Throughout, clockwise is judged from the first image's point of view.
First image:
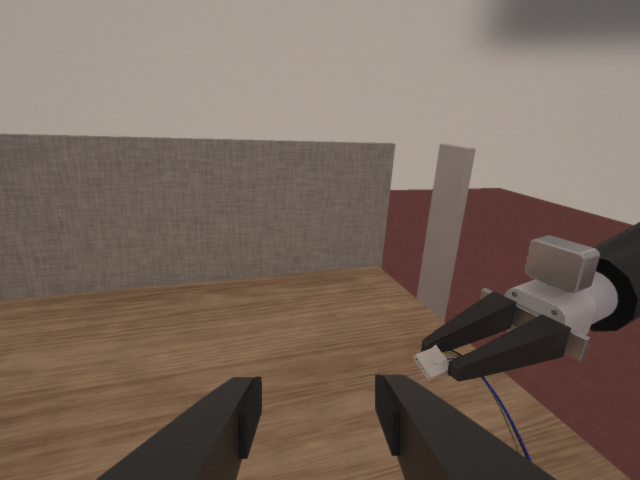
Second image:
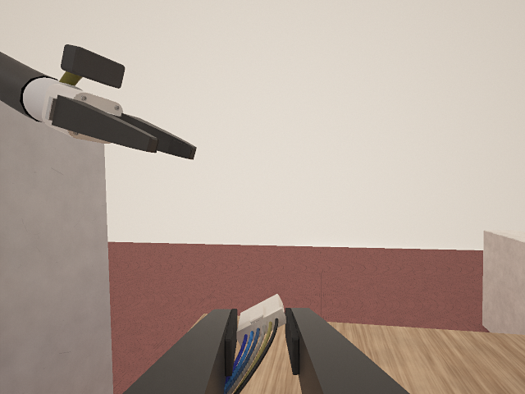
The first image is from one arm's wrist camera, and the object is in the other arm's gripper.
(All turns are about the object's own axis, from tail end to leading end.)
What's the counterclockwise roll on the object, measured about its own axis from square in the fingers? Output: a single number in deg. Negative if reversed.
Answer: -27.0
